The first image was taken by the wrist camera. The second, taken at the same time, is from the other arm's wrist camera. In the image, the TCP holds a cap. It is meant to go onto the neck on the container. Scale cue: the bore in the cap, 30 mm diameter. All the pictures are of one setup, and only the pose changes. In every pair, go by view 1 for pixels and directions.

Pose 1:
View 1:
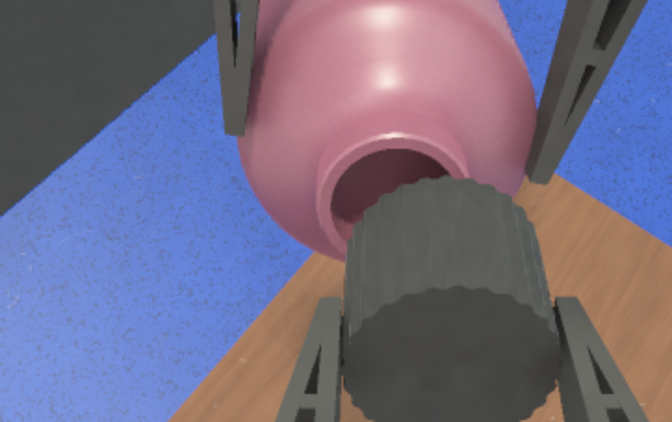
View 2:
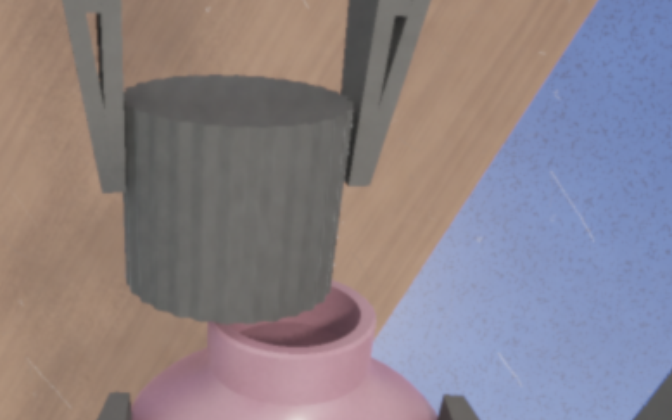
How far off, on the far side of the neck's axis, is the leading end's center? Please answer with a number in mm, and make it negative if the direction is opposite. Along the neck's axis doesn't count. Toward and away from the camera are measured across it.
+12
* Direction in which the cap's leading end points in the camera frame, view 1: [0.00, -0.70, 0.71]

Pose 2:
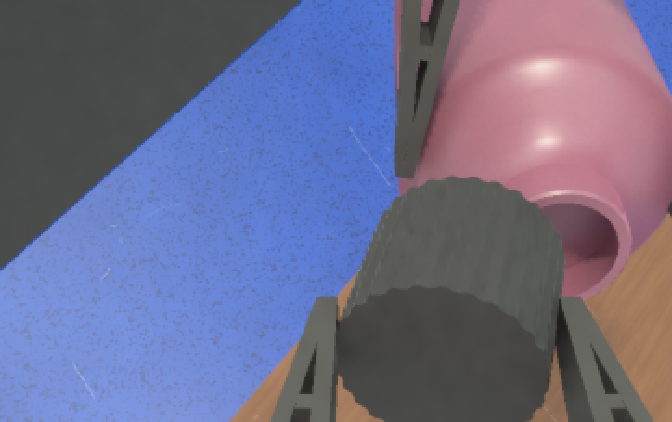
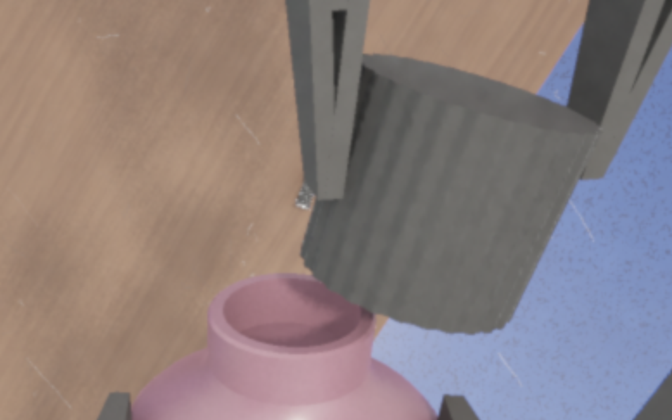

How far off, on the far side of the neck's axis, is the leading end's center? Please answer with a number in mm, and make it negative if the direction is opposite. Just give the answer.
-7
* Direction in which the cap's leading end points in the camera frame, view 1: [0.23, -0.70, 0.68]

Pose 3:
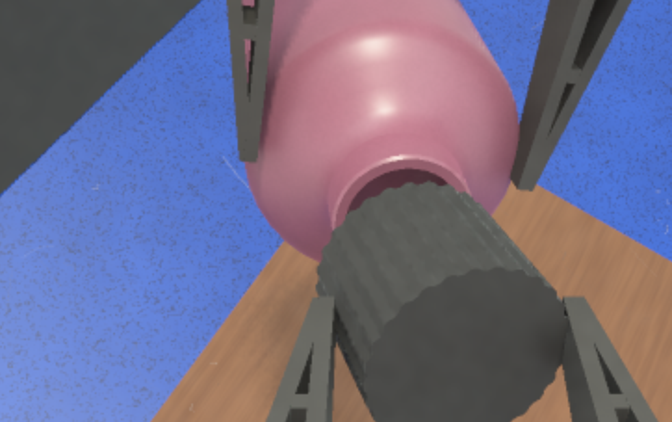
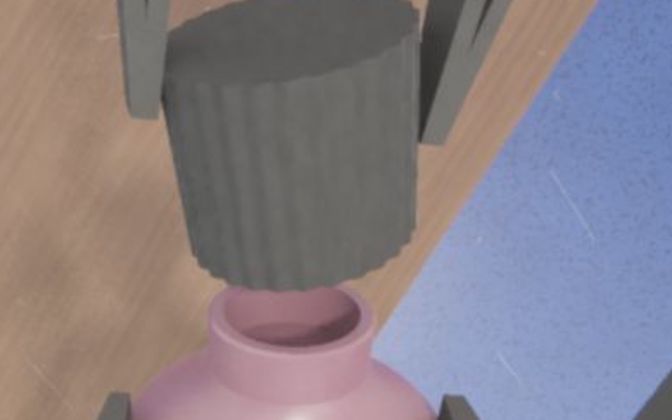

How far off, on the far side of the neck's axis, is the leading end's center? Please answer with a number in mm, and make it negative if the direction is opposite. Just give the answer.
+2
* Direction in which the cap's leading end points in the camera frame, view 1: [-0.31, -0.59, 0.75]

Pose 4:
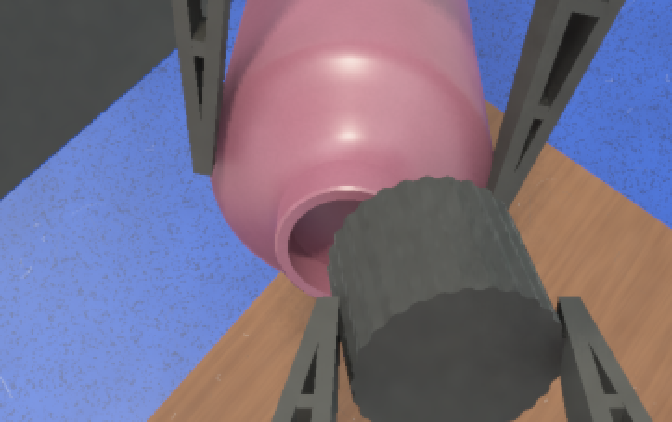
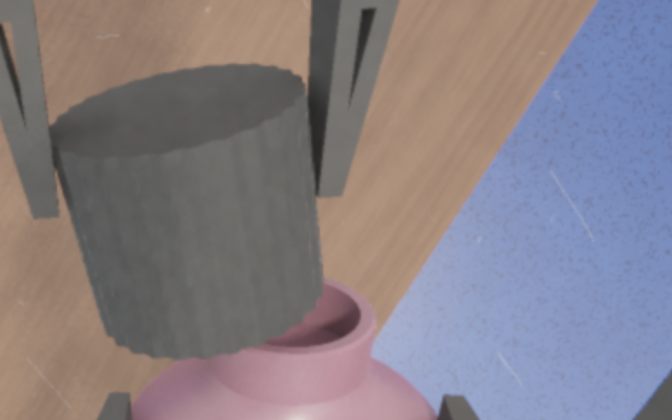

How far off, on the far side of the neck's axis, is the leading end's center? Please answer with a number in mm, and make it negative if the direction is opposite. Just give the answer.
-2
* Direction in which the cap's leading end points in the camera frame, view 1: [-0.17, -0.71, 0.69]

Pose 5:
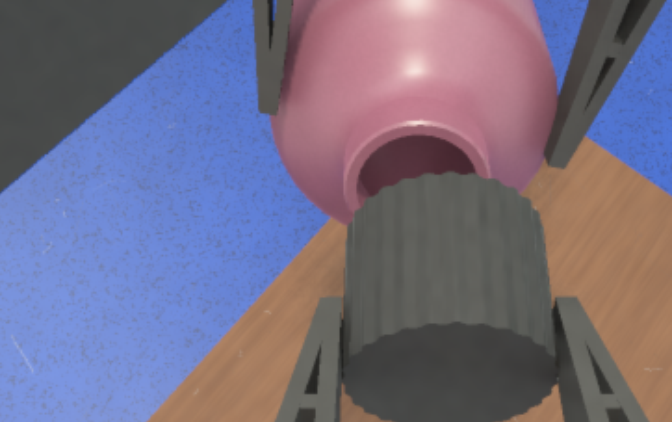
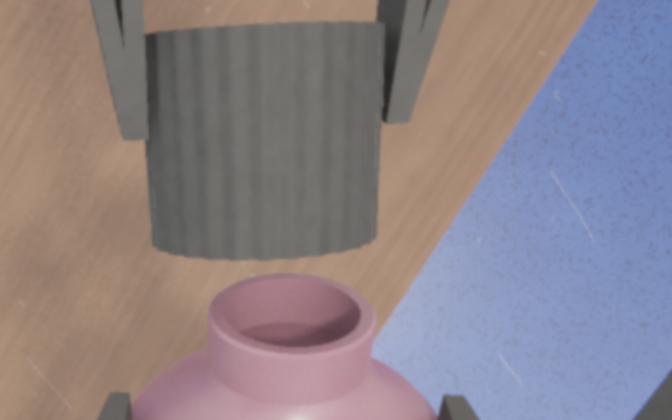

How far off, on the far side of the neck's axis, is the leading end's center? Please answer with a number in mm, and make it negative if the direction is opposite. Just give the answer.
+4
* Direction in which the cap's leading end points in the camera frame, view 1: [0.01, -0.86, 0.51]
